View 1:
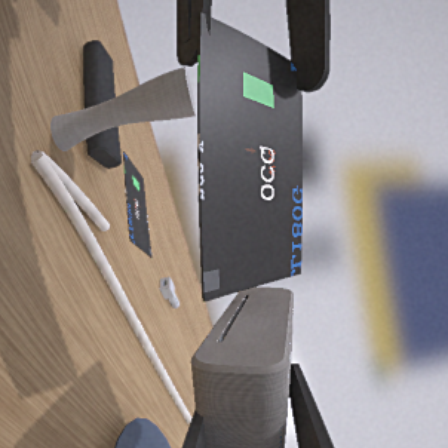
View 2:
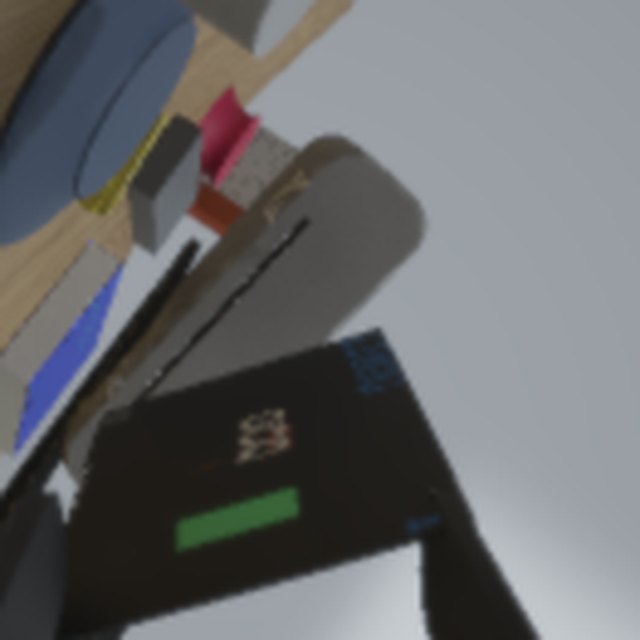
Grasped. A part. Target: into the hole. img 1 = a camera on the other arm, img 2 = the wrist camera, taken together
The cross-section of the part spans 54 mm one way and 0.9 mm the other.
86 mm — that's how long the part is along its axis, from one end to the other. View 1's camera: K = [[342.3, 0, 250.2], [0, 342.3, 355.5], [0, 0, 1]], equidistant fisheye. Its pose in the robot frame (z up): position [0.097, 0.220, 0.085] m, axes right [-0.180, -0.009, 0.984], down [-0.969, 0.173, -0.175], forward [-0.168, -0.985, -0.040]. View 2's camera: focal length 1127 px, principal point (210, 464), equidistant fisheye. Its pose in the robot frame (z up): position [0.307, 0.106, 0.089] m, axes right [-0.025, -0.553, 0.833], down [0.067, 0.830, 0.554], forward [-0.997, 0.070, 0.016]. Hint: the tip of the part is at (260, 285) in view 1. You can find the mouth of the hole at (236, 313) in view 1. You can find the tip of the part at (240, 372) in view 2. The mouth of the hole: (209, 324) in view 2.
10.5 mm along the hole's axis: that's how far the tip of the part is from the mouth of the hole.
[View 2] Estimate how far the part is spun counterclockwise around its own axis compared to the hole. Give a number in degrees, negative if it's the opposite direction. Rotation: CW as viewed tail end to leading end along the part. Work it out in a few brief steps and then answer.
Across its leading end, its midline runs from (109, 413) to (374, 330)
Matched to the hole, that would run from (148, 468) to (336, 270)
So it's rolled about 30° clockwise
Answer: -30
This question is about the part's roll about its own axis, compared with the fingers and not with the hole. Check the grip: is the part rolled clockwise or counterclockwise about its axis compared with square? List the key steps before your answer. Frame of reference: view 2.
Across its leading end, its midline runs from (109, 413) to (374, 330)
Square in the fingers, that would run from (100, 371) to (379, 373)
So it's rolled about 18° counterclockwise
Answer: counterclockwise
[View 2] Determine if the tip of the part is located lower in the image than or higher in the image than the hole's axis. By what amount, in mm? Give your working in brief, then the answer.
Leading end at (240, 372), hole at (209, 324)
Gap along the axis ≈ 10.5 mm
Pushed straight in, it lands at (239, 356)
Its miss has a component of 32.3 px down in the image
Scale that way ≈ 5.05 px/mm
Offset = 32.3 / 5.05 = 6.4 mm
Answer: lower, 6.4 mm
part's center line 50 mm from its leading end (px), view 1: (260, 136)
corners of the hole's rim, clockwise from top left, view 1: (245, 295), (249, 295), (222, 340), (217, 340)
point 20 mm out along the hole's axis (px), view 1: (235, 256)
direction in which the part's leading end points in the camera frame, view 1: [0.01, 0.91, 0.41]
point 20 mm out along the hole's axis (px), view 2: (207, 352)
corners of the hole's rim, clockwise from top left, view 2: (301, 220), (307, 225), (123, 422), (117, 418)
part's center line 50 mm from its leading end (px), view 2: (242, 472)
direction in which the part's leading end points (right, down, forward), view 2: [0.02, -0.36, 0.93]
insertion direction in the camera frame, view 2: [0.02, -0.36, 0.93]
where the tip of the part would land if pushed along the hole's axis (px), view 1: (260, 314)
